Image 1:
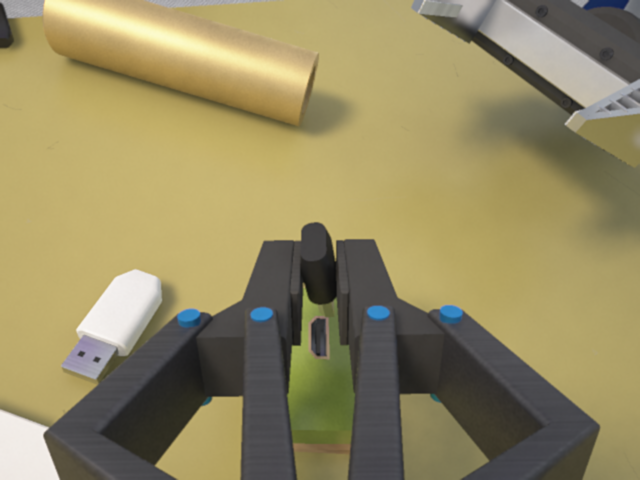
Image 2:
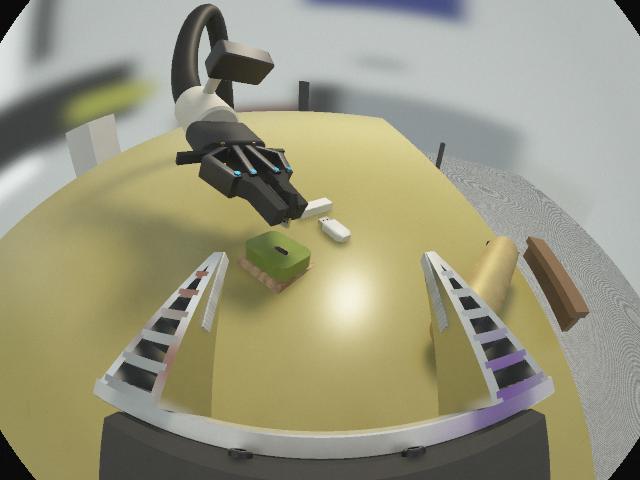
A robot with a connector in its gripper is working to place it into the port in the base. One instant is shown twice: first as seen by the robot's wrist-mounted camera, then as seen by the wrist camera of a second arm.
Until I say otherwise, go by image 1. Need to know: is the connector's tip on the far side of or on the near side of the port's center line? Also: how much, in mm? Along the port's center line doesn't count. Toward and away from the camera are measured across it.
0.0 mm
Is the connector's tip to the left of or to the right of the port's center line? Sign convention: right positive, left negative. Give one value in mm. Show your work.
Tip at [326, 298], port at [318, 336]
Gap along the axis ≈ 23.9 mm
Pushed straight in, it lands at [321, 337]
Its miss has a component of 2.6 px right
Scale that way ≈ 2.92 px/mm
Offset = 2.6 / 2.92 = 0.9 mm
So: 0.9
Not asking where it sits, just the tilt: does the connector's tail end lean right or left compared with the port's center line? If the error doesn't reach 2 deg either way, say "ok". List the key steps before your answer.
Tip at [326, 298]
20 mm back along its center line: [317, 257]
If it were straight, that would be at [331, 256]
The difference has a component of 14.6 px left
At about 3.68 px/mm, that's 14.6 / 3.68 = 4.0 mm
Its tail end leans asin(4.0 / 20) = 12° that way, so its tip points right
So: Left
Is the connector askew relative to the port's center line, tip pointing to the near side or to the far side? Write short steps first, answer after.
Tip at [326, 298]
20 mm back along its center line: [317, 257]
If it were straight, that would be at [331, 256]
The difference has a component of 1.6 px to the near side
At about 2.86 px/mm, that's 1.6 / 2.86 = 0.6 mm
Its tail end leans asin(0.6 / 20) = 2° that way, so its tip points to the far side
So: Far side
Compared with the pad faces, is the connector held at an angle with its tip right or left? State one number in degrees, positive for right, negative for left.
7
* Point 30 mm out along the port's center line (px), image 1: [325, 285]
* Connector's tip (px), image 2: [282, 225]
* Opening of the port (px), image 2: [281, 250]
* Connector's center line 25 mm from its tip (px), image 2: [289, 193]
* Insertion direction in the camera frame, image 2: [-0.14, 0.86, 0.49]
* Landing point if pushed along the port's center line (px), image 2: [280, 250]
